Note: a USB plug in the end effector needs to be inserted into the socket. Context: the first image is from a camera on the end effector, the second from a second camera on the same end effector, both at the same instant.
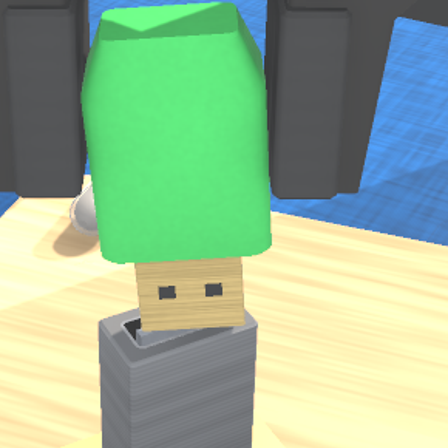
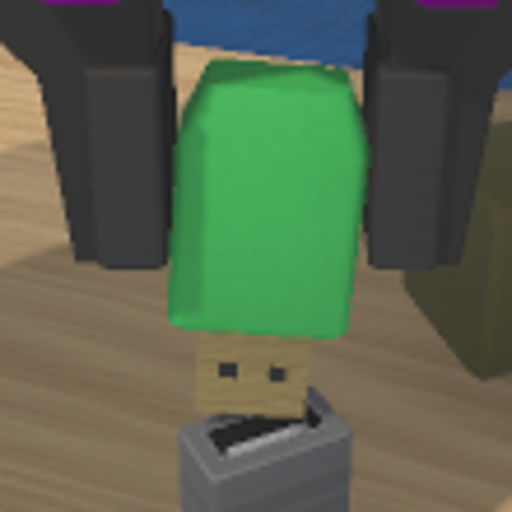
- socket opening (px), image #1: [177, 320]
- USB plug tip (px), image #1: [193, 317]
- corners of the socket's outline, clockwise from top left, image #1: [122, 324], [213, 294], [232, 316], [140, 347]
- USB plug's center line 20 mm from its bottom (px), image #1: [181, 173]
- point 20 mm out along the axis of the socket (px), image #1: [178, 176]
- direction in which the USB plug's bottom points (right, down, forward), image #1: [0.06, 0.87, 0.48]
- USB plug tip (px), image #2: [249, 403]
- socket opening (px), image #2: [265, 428]
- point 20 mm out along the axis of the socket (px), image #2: [266, 271]
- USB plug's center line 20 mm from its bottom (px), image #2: [263, 243]
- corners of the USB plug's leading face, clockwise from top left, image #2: [195, 388], [303, 394], [304, 419], [193, 412]
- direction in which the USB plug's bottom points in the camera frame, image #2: [-0.09, 0.91, 0.41]
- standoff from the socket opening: 2 mm
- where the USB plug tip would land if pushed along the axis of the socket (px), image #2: [249, 417]
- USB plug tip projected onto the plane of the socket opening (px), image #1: [193, 330]
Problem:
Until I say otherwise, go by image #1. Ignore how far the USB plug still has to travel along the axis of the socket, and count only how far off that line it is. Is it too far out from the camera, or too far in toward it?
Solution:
Too far in toward the camera, 2 mm.
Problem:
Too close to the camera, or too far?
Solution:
Too close.
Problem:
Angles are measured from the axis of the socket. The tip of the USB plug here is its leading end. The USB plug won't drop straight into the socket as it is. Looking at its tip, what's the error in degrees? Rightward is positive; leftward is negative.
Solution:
+4°
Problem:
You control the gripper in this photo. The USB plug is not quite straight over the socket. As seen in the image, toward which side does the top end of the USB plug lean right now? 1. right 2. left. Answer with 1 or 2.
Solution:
2
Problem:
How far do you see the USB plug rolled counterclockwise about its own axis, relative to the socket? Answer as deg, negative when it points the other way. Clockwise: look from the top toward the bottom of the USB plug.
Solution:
-28
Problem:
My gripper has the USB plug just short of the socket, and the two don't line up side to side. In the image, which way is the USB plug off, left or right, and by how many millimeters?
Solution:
Right, 2 mm
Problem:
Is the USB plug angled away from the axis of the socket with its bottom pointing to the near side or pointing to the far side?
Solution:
far side
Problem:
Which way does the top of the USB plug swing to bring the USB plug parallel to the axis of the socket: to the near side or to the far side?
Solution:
far side
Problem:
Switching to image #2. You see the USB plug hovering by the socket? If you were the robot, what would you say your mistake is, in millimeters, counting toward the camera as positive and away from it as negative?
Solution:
-2 mm
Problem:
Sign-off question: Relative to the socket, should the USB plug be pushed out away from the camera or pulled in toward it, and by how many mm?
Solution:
In toward the camera, 2 mm
